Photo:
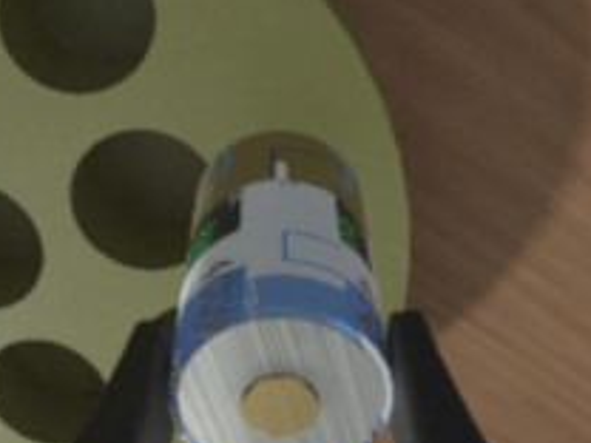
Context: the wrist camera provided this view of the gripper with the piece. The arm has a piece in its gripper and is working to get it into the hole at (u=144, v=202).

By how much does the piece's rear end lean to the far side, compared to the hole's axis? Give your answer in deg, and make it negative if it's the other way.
2
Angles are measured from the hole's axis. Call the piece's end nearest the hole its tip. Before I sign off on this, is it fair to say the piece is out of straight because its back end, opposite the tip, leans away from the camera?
Yes
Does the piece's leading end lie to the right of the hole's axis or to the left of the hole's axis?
Right
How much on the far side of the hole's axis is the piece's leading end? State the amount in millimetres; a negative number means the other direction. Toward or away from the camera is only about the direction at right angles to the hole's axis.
-20
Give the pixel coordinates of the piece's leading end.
(279, 205)
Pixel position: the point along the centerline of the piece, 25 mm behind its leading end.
(279, 271)
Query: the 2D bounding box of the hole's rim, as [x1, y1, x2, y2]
[69, 129, 221, 270]
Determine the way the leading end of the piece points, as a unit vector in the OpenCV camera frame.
[0.04, -0.60, 0.80]
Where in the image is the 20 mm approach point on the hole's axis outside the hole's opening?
(125, 240)
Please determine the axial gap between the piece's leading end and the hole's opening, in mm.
21 mm
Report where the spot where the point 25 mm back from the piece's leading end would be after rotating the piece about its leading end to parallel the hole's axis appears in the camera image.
(269, 263)
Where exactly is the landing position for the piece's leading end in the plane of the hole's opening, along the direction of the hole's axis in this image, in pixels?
(285, 167)
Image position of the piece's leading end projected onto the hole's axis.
(124, 242)
